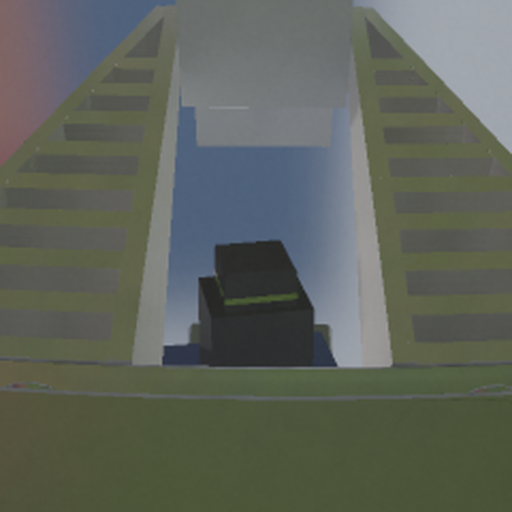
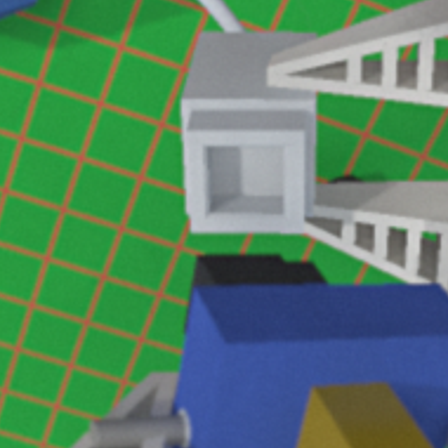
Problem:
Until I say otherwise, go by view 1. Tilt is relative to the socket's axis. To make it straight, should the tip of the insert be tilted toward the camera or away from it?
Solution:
The tip should be tilted 22° toward the camera.

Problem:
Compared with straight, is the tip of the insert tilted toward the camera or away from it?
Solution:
The tip is tilted 22° away from the camera.

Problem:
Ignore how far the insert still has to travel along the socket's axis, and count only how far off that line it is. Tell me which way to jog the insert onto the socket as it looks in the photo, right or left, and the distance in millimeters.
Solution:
Right, 1 millimeter

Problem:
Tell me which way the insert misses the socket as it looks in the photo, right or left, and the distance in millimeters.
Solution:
Left, 1 millimeter

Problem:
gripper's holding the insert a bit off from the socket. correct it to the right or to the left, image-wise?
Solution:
to the right
